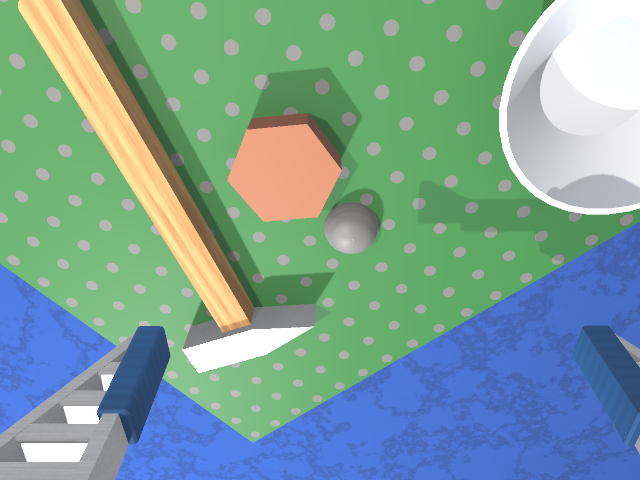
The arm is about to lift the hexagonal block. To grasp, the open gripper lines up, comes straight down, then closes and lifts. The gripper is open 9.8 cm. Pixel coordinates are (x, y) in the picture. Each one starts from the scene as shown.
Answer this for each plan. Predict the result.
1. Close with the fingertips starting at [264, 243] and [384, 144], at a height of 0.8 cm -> A finger catches its edge, and pushes it aside.
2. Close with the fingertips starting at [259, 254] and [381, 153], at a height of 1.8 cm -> It slips out as the fingers close.
